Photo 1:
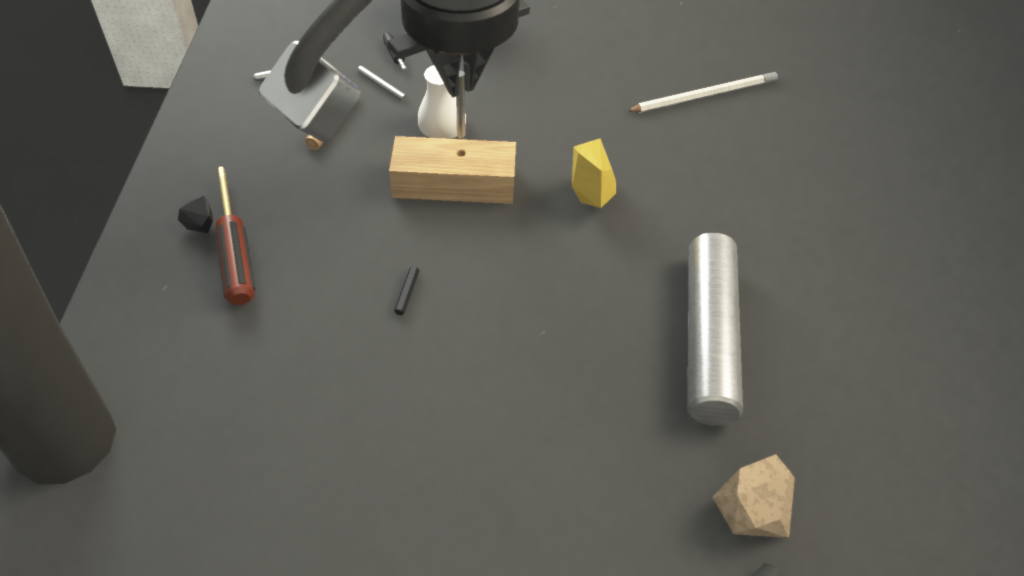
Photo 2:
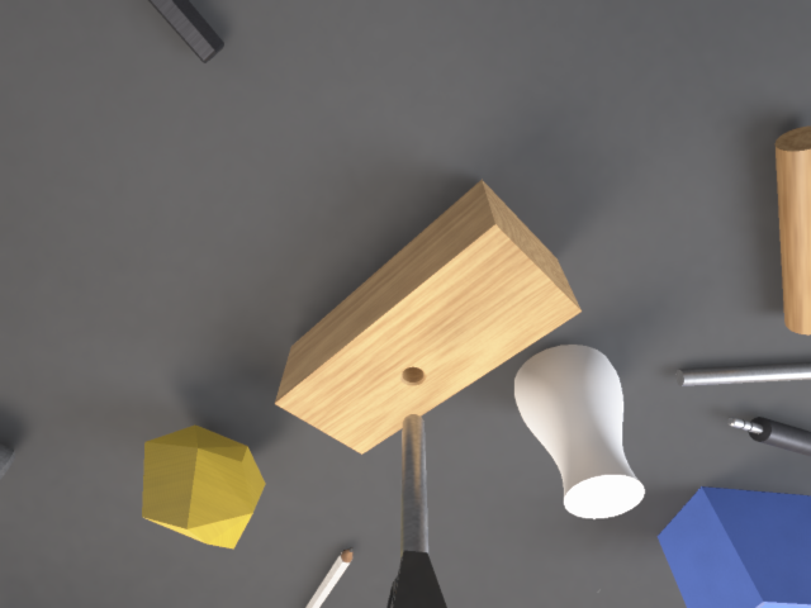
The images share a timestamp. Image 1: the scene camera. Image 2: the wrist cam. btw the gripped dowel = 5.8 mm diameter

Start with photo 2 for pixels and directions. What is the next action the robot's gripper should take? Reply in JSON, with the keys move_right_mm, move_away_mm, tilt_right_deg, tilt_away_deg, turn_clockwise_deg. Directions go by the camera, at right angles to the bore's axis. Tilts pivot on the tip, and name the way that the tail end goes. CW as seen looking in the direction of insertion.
{"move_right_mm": 0.0, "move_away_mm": -0.2, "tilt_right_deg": 0, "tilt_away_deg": 0, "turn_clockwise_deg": 0}
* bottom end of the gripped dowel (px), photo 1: (461, 136)
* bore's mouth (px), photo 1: (461, 152)
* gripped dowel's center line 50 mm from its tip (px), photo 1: (460, 77)
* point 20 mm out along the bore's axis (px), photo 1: (460, 130)
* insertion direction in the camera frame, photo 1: [-0.03, 0.63, 0.78]
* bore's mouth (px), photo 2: (412, 376)
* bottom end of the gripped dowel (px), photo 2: (413, 416)
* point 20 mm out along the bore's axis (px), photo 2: (413, 433)
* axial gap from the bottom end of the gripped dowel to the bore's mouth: 14 mm
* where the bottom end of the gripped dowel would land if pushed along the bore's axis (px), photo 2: (412, 377)
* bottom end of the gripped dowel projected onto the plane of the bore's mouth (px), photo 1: (461, 152)
